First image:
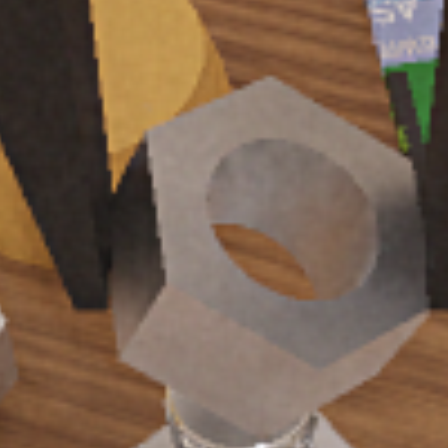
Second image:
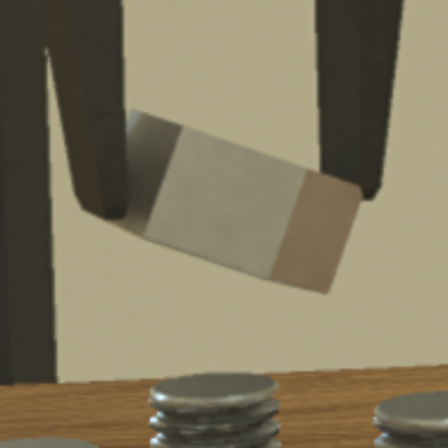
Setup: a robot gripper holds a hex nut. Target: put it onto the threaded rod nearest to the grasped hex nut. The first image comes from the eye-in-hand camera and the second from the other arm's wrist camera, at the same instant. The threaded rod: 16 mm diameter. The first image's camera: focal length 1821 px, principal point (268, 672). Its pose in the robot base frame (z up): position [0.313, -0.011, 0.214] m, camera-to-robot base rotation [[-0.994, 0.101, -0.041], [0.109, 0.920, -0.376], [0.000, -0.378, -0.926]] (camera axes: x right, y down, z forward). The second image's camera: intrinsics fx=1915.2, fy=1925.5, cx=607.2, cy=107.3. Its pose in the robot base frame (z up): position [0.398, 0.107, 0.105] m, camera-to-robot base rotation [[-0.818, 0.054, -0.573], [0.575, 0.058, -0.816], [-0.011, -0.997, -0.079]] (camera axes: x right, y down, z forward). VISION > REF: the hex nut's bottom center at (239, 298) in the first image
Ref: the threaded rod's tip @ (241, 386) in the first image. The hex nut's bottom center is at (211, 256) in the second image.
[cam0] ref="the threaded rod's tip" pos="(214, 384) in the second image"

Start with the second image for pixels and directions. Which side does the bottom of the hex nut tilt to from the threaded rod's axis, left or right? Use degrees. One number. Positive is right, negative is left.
-21

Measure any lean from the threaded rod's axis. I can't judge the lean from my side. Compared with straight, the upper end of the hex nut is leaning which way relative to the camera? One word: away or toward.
away

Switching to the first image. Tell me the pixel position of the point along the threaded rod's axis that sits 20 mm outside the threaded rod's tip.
(238, 271)

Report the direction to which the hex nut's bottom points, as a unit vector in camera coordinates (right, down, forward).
[-0.37, 0.33, 0.87]

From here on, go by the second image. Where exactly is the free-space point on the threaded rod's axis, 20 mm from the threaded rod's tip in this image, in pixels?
(210, 220)

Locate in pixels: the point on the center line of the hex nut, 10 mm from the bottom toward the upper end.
(239, 177)

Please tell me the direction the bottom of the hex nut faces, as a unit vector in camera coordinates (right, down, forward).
[-0.32, 0.94, -0.09]

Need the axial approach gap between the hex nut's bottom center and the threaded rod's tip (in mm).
15.6

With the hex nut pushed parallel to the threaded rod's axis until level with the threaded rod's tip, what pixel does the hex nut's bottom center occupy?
(214, 384)

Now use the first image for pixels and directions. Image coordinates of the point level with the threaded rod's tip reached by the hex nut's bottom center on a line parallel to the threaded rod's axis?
(241, 386)
